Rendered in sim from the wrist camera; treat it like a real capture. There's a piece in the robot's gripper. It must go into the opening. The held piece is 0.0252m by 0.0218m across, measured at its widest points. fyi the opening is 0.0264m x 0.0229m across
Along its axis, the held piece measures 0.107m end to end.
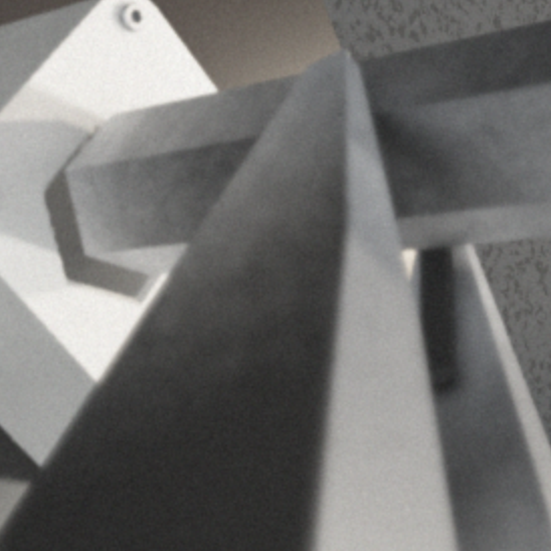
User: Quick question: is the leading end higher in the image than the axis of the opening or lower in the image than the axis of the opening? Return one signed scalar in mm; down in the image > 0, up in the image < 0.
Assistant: -2.8

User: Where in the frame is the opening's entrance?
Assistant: x=118, y=215

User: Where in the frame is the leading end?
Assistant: x=131, y=194

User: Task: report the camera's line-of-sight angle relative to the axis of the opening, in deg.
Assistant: 40 degrees

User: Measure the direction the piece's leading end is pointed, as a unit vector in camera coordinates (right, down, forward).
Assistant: [-0.78, 0.16, 0.61]

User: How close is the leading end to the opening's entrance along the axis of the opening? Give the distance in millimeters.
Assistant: 4.3 mm

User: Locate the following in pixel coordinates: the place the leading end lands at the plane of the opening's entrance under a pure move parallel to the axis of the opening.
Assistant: x=113, y=197

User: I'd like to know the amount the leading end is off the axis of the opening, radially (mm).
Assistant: 2.8 mm
